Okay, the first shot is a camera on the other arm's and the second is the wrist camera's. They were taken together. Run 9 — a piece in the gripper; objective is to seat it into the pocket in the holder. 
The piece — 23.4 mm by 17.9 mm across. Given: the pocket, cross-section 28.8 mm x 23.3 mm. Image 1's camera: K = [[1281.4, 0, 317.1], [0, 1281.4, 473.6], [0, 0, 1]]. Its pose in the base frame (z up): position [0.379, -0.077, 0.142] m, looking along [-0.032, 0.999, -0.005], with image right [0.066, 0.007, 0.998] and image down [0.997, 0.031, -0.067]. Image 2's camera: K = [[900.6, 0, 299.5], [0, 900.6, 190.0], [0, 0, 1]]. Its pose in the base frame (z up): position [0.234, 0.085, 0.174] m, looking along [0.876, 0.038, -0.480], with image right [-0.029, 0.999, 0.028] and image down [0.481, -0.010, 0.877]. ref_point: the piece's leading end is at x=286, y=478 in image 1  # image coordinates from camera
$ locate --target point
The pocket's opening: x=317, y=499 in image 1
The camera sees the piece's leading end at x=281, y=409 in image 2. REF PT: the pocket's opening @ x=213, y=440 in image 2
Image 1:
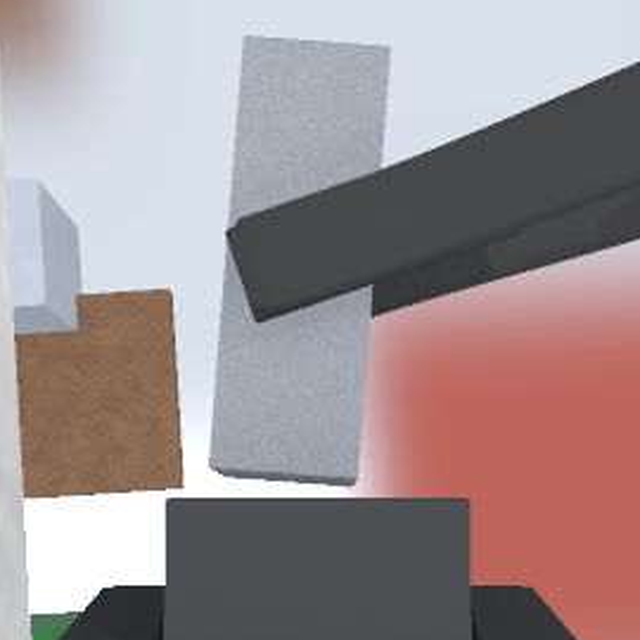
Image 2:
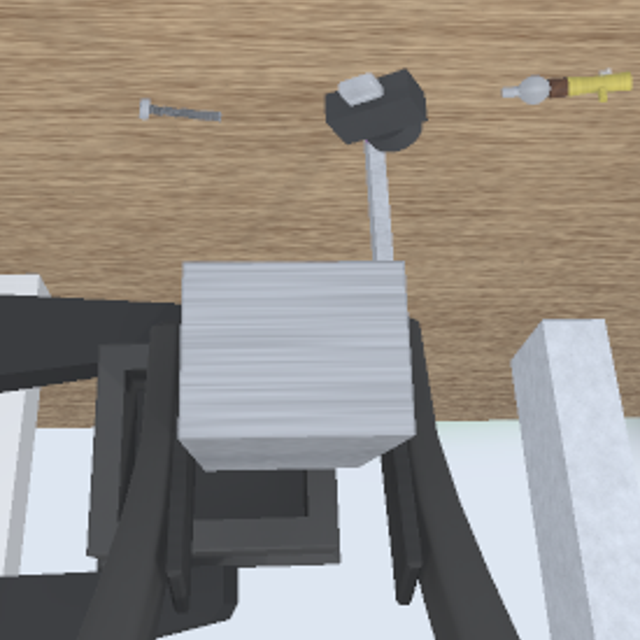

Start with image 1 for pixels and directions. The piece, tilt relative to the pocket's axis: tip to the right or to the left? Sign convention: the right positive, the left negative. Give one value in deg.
-4
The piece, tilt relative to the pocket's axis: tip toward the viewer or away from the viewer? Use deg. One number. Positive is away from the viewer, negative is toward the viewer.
-1
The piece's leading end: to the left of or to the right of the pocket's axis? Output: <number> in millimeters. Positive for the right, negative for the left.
-4
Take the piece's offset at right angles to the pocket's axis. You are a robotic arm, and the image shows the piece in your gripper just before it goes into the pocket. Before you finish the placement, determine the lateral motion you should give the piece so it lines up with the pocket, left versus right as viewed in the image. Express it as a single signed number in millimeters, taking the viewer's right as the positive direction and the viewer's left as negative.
+4 mm
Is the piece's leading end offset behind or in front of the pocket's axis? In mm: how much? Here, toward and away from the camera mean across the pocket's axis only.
behind, 11 mm
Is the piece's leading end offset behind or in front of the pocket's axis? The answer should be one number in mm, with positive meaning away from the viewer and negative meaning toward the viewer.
11
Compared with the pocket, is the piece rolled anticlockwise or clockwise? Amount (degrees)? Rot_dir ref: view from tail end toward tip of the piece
0°
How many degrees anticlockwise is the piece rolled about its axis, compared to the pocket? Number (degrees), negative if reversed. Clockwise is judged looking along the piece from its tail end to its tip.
0
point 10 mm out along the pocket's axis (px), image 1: x=317, y=416
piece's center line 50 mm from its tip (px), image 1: x=316, y=95
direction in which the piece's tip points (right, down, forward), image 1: [-0.08, 1.00, -0.05]
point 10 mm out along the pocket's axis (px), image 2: x=210, y=429
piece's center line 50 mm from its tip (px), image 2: x=294, y=350
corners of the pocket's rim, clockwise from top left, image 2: x=125, y=369, x=303, y=365, x=308, y=516, x=117, y=522
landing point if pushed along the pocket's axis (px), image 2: x=281, y=413
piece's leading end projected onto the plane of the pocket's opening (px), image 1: x=286, y=500
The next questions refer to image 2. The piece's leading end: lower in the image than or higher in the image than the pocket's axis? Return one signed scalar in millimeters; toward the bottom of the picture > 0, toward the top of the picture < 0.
-4
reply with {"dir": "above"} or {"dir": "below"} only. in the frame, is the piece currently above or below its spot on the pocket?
{"dir": "above"}
